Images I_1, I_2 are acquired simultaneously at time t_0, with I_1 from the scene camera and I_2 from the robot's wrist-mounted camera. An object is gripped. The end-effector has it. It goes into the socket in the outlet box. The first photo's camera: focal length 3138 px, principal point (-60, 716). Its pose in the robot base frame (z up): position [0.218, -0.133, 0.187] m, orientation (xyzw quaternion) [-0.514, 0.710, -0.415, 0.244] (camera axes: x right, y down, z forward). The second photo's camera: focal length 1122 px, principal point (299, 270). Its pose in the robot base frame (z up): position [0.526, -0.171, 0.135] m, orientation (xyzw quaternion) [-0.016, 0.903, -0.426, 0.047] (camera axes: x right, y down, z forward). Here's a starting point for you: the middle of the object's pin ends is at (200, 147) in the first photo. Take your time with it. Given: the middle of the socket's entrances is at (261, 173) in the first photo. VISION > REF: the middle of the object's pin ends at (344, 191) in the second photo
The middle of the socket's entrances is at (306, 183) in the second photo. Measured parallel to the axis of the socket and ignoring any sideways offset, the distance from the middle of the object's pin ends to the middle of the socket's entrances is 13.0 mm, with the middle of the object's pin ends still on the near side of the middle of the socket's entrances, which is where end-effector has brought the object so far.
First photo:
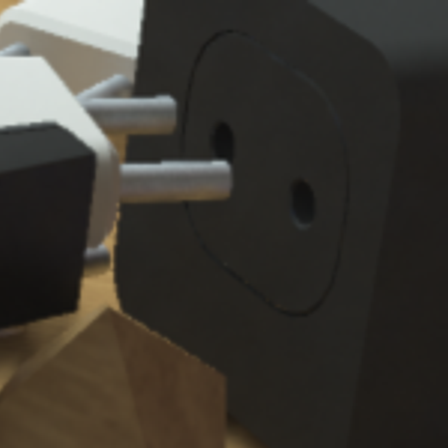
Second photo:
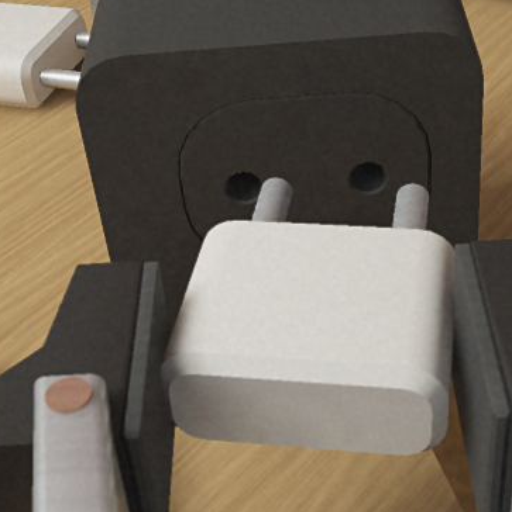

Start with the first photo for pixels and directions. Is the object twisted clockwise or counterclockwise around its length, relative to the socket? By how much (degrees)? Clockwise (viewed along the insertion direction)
1° clockwise
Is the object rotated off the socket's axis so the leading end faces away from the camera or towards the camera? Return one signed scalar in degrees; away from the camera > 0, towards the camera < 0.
-9
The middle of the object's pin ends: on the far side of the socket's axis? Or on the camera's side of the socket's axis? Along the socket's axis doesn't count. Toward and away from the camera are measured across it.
camera's side
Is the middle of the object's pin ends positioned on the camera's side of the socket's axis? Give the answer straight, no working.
yes
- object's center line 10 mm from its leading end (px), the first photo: (122, 149)
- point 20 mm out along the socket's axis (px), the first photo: (121, 191)
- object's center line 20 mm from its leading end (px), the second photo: (326, 282)
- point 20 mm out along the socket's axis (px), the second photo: (311, 265)
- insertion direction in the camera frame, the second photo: [-0.03, -0.63, 0.77]
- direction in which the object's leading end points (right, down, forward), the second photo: [0.15, -0.63, 0.77]
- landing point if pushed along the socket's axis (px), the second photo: (339, 141)
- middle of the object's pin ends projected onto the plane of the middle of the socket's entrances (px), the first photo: (292, 136)
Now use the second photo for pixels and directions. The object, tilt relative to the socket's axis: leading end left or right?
right
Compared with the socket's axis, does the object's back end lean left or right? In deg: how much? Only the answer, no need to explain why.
10° left
